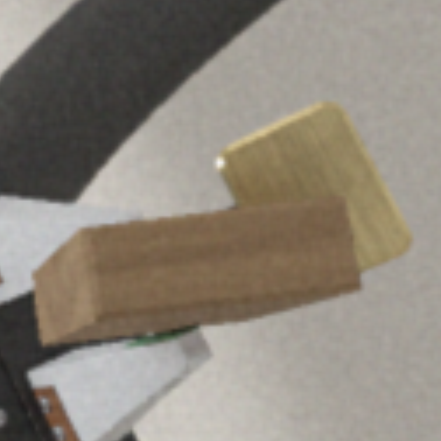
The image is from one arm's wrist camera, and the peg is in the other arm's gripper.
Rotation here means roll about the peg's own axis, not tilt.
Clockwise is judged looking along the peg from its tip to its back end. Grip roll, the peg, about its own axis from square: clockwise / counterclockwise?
clockwise

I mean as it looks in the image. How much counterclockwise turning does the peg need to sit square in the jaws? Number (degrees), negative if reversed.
18

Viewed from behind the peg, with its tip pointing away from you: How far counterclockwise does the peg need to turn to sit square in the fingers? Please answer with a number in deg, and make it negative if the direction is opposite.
-18

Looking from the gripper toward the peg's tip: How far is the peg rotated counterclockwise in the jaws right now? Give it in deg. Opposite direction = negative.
18
